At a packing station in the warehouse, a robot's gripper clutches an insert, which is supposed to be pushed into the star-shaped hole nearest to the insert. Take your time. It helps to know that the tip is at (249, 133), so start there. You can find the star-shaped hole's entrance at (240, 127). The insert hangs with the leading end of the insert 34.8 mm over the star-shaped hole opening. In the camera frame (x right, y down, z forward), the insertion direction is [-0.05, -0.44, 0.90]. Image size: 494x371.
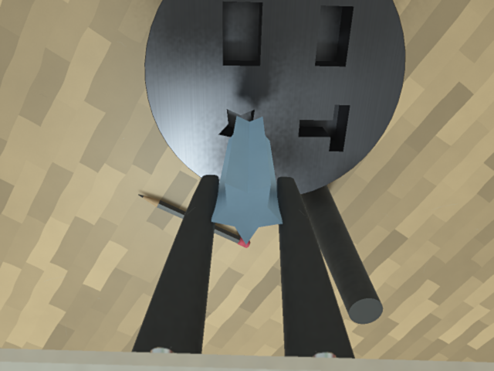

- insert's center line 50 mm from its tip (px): (248, 162)
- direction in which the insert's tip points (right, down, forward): [0.01, -0.39, 0.92]
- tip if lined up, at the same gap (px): (242, 145)
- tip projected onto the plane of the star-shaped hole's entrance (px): (246, 117)
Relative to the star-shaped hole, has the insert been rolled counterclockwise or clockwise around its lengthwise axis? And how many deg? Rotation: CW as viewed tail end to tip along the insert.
0°
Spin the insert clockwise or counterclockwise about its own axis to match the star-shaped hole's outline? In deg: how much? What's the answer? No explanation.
0°
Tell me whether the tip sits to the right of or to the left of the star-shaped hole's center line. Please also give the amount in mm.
right, 5 mm
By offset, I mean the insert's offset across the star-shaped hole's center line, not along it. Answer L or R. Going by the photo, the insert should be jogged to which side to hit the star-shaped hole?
L
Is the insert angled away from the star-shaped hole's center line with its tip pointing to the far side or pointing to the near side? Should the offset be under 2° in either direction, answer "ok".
far side
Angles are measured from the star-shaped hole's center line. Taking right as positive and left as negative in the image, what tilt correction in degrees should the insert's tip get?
-3°
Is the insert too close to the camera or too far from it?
Too close
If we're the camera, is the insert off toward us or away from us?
toward us
